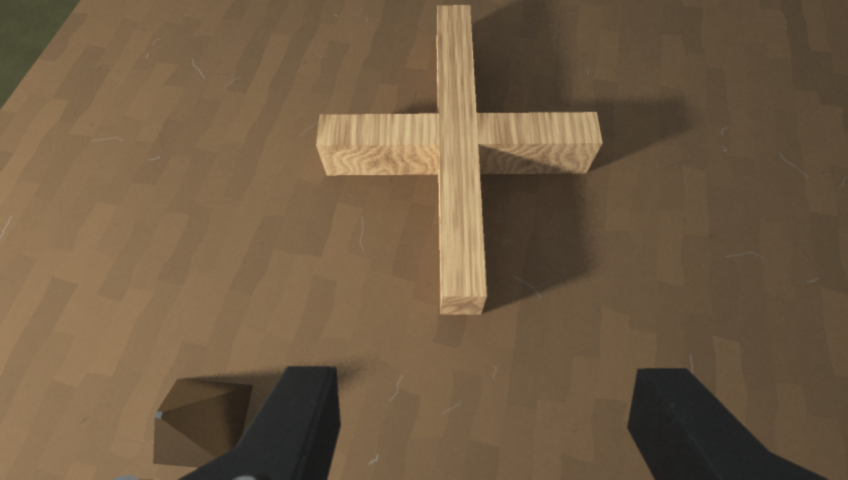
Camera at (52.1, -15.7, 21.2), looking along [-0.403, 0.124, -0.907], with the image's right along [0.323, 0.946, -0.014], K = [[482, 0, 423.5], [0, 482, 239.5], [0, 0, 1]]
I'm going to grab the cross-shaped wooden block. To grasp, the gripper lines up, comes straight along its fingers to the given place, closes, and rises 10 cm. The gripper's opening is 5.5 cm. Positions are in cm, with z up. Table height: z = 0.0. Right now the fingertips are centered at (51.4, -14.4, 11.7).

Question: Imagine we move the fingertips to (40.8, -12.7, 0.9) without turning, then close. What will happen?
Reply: A finger hits the cross-shaped wooden block on the way in.
